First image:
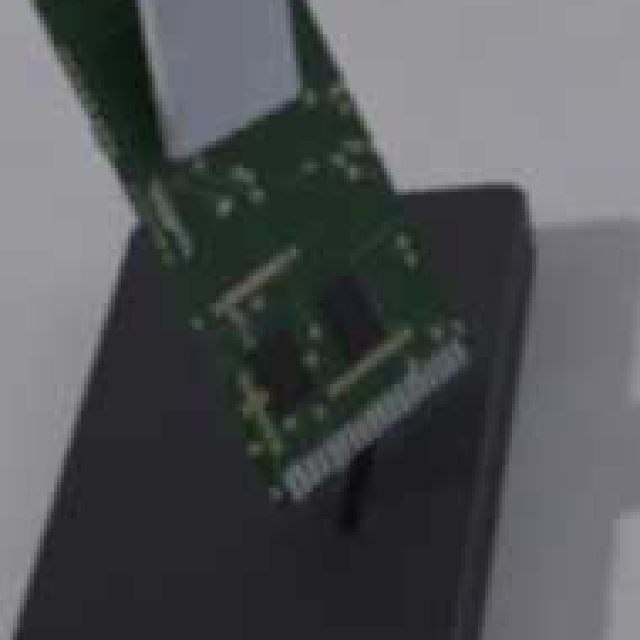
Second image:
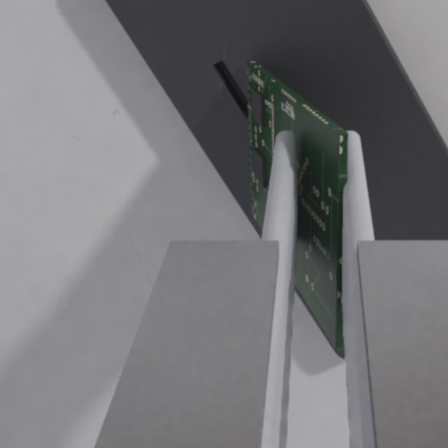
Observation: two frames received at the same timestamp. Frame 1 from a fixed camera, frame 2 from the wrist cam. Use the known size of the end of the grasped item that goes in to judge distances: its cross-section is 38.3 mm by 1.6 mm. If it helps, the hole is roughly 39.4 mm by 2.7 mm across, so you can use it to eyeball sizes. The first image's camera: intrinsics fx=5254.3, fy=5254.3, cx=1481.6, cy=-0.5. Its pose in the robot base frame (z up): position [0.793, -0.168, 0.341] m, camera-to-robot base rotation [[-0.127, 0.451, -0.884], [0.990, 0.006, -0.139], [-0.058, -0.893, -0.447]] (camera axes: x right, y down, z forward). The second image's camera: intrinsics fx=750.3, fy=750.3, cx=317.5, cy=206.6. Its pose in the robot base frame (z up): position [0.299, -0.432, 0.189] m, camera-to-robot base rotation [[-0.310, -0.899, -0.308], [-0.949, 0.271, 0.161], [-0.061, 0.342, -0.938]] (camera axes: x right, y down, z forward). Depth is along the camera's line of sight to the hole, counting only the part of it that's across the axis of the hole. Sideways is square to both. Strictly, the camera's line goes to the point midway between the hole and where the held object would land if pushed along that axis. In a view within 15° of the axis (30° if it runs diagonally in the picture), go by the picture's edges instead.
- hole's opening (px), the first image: [364, 447]
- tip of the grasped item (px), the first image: [381, 433]
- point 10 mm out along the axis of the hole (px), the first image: [351, 378]
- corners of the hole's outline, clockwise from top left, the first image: [368, 368], [390, 366], [359, 531], [336, 534]
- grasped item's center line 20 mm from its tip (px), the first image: [312, 291]
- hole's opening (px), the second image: [260, 131]
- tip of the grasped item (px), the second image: [251, 138]
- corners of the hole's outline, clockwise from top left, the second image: [212, 65], [222, 59], [306, 195], [297, 200]
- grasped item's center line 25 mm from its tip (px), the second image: [276, 168]
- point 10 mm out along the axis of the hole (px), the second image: [255, 142]
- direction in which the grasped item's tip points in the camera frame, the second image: [-0.29, -0.34, 0.89]
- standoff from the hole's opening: 1.8 mm
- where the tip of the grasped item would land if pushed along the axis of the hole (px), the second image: [253, 136]
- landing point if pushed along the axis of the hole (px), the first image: [383, 445]
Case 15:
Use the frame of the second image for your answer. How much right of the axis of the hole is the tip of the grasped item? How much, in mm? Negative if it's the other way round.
-1.1
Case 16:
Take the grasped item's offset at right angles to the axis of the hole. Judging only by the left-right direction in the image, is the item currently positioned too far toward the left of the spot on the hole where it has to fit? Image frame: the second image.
Yes
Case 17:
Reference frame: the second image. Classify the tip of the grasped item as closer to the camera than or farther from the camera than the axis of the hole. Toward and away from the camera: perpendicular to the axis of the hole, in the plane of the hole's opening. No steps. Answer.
farther
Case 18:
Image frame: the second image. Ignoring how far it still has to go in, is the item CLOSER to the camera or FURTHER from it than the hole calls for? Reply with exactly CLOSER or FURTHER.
FURTHER
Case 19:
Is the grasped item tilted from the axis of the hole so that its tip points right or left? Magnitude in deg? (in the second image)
18° left
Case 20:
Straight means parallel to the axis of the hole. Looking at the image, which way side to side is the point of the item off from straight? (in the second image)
Left
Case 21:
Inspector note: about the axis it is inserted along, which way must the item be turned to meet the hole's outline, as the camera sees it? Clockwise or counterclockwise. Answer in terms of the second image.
counterclockwise
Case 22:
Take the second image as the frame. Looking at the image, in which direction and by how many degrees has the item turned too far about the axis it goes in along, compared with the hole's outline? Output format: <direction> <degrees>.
clockwise 31
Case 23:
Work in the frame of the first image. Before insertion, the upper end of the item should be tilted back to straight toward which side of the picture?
Right
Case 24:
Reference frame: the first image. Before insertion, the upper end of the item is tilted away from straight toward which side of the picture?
Left
